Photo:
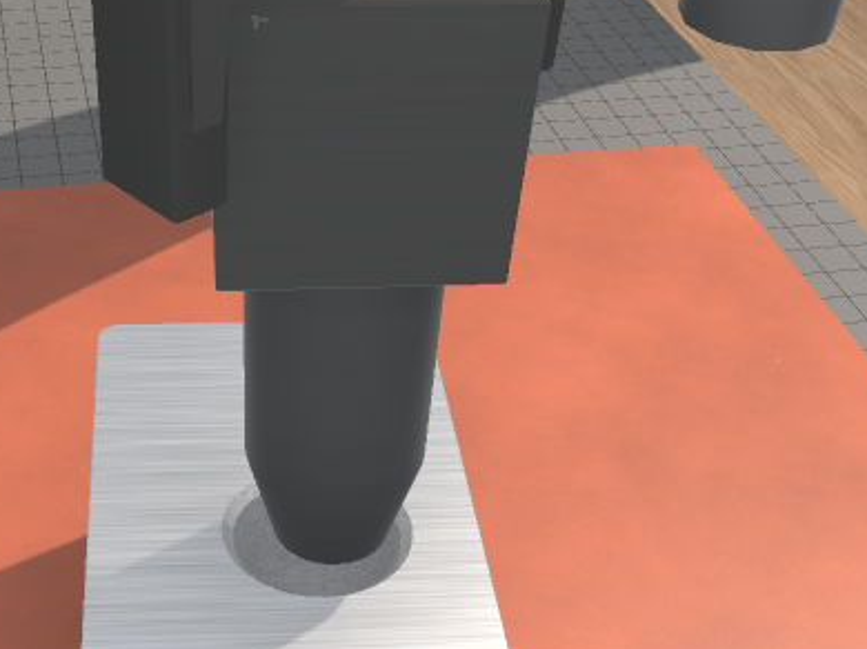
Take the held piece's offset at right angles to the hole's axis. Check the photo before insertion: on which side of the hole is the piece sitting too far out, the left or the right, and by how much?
The right, 2.3 mm
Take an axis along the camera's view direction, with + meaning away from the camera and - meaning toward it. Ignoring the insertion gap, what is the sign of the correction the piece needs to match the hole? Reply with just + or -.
+
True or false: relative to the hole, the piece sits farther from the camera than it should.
False
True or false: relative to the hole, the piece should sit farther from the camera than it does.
True
